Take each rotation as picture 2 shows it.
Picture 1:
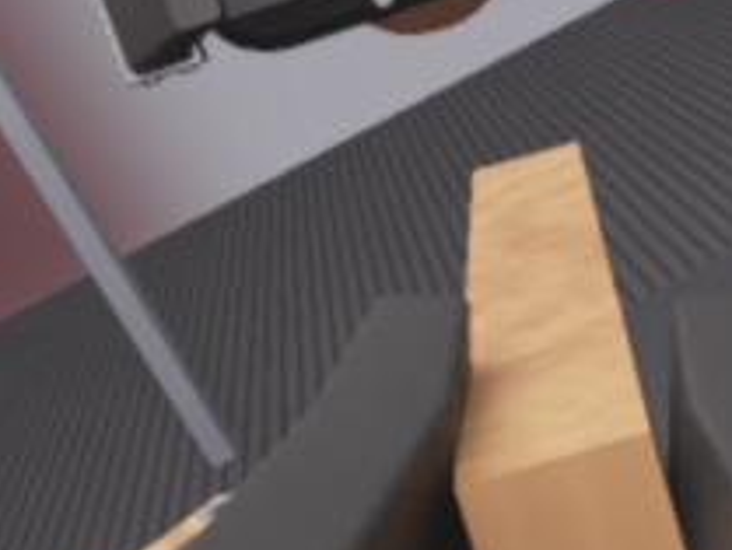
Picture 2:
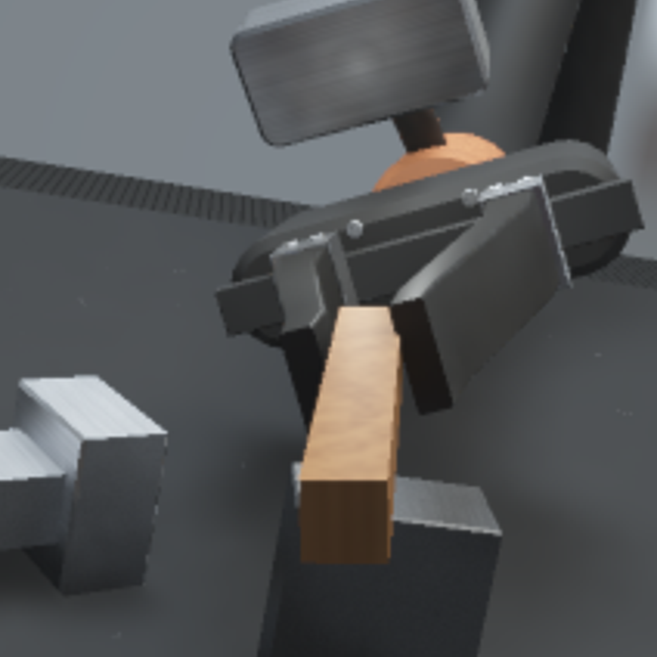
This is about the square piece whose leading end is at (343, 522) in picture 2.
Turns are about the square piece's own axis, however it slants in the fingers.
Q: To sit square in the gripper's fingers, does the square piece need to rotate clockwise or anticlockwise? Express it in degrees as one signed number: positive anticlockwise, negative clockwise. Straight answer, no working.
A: 16
